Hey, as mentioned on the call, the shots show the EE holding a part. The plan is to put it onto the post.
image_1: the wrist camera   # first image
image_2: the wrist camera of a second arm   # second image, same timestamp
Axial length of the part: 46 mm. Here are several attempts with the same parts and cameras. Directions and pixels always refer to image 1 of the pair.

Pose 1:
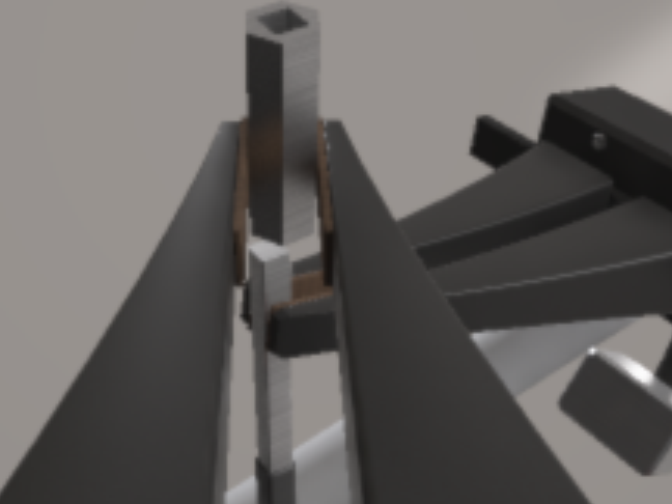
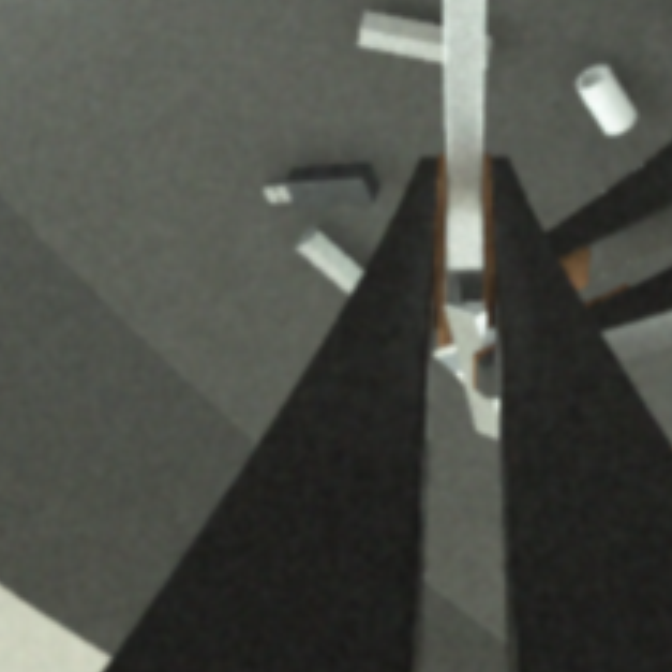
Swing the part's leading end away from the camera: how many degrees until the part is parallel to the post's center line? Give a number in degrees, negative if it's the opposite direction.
-9
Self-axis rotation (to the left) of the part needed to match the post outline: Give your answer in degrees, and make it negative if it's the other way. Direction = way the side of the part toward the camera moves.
+1
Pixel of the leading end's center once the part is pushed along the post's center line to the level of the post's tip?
[282, 252]

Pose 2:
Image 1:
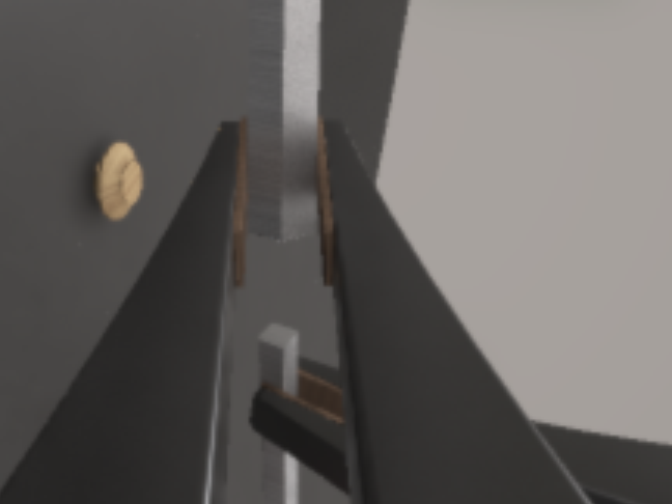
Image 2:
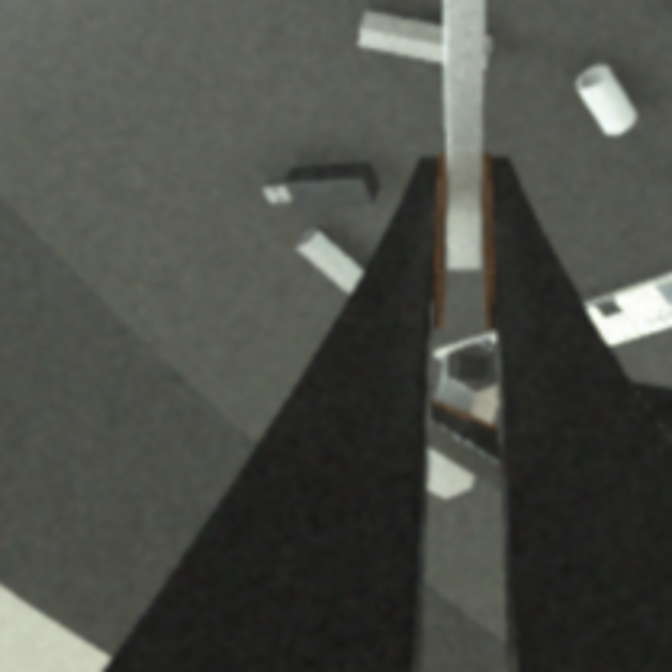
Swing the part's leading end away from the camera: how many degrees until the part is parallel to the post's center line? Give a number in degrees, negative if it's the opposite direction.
+10
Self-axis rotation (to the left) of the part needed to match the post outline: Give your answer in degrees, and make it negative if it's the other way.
-1
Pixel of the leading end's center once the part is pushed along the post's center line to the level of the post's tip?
[282, 344]

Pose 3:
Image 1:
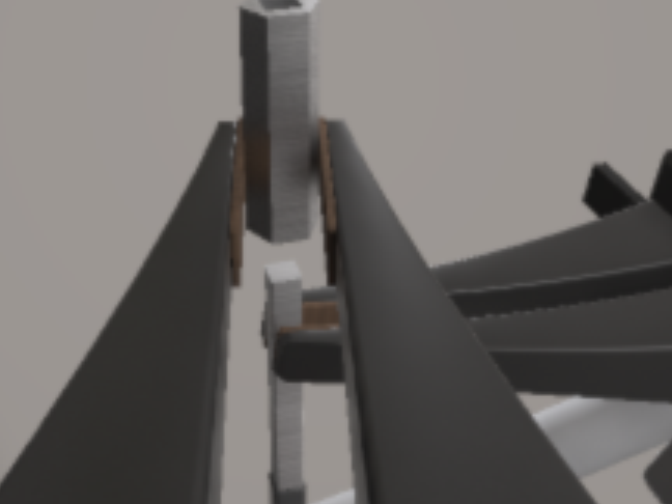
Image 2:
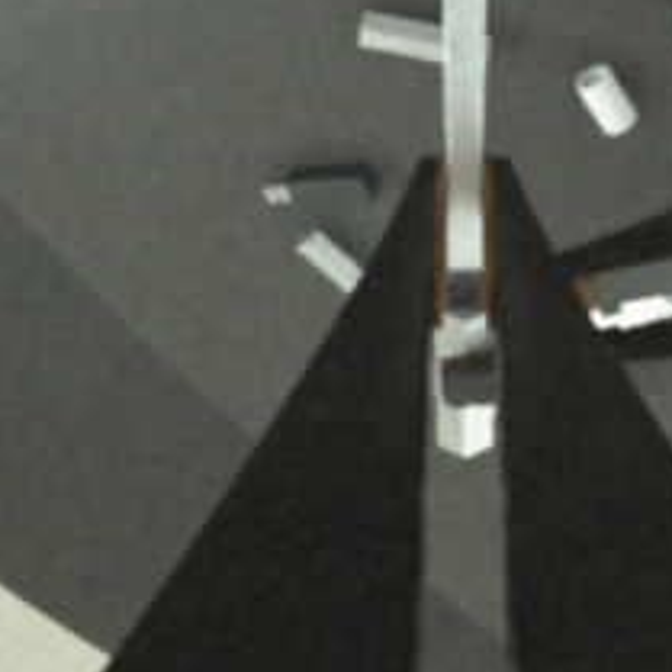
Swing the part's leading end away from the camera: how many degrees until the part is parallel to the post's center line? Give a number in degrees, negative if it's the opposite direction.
0
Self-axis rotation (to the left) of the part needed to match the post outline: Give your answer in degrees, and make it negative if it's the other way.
0
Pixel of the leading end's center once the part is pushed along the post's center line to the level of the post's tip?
[283, 271]

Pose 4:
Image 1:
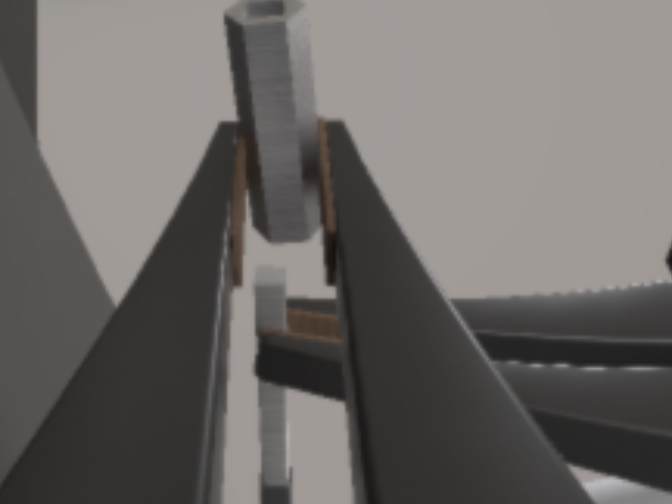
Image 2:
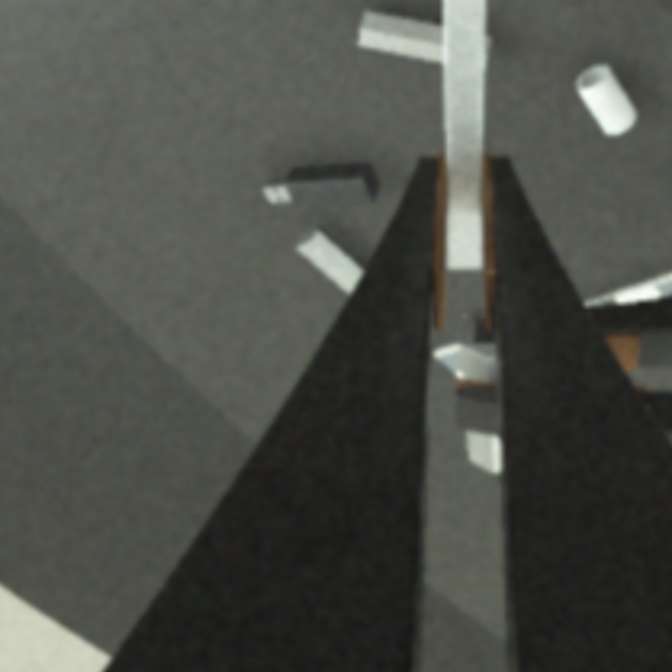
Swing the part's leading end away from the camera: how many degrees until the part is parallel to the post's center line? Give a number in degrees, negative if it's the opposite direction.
-3
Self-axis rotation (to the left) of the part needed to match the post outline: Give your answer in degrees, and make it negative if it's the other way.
+4
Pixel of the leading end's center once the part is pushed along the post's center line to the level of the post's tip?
[290, 290]
